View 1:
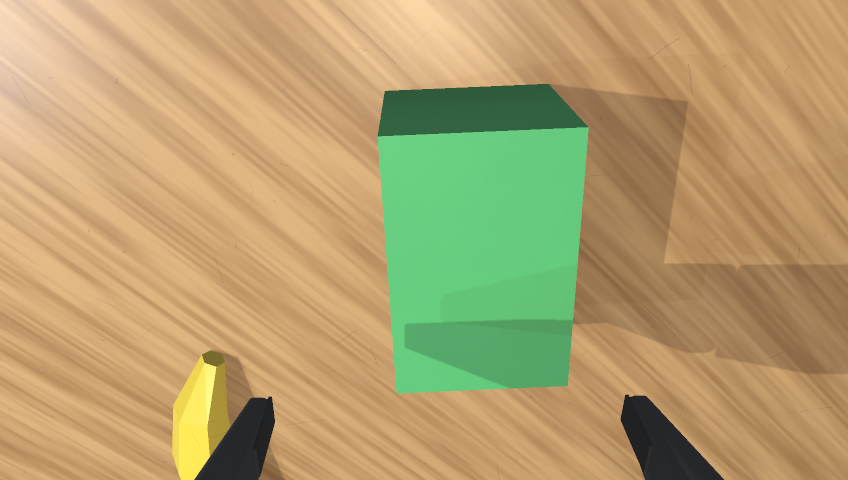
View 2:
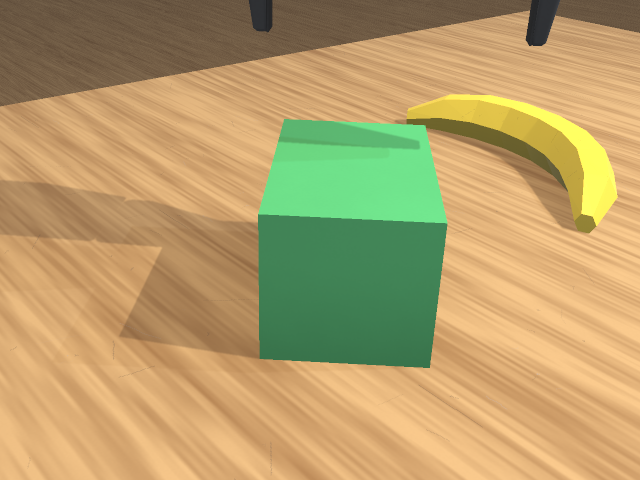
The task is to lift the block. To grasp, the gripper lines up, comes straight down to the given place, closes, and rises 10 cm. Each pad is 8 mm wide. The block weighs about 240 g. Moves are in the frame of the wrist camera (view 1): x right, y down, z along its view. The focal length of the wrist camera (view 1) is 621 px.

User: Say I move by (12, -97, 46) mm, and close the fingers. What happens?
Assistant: It's held firmly, and lifts cleanly.

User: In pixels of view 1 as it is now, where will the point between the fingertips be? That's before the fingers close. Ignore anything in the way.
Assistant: (479, 70)

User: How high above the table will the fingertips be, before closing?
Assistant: 11 mm
